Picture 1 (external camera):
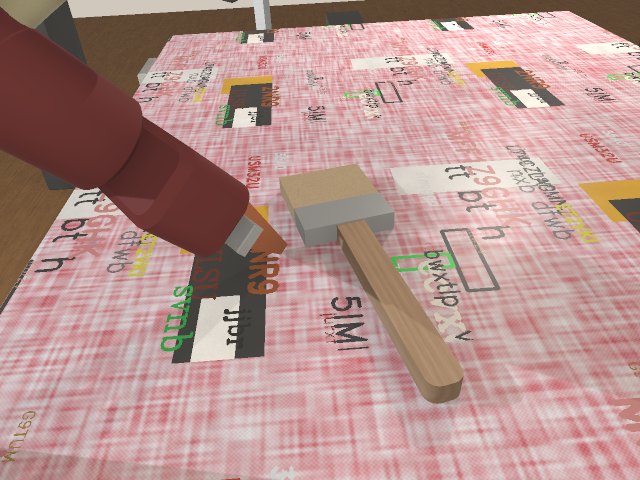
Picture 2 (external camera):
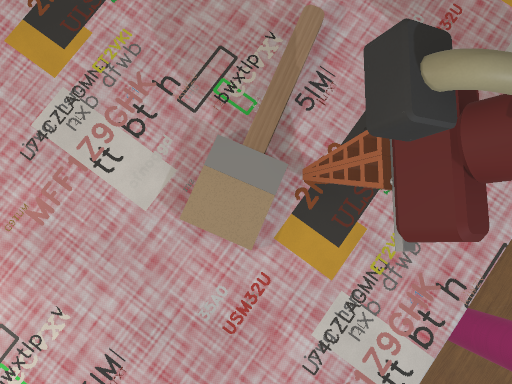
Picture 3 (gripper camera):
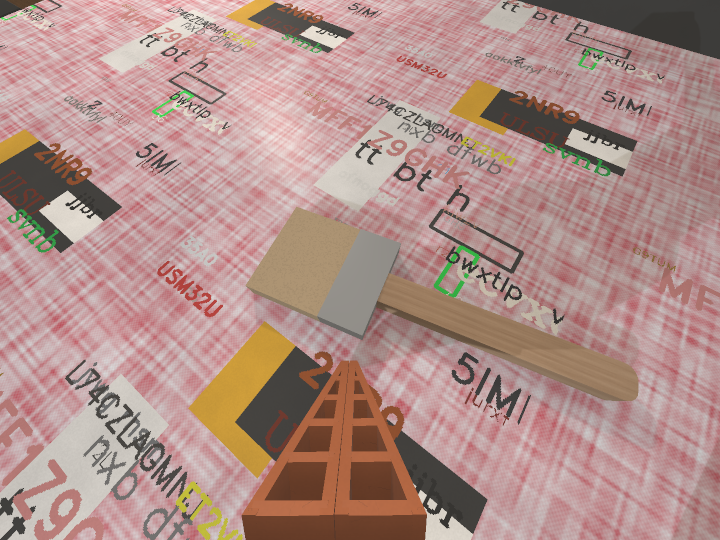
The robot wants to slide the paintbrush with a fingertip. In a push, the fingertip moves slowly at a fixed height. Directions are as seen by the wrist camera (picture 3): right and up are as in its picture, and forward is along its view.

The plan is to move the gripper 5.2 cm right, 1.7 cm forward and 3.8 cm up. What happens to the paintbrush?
It slides, and turns counterclockwise by about 15° (seen from above).
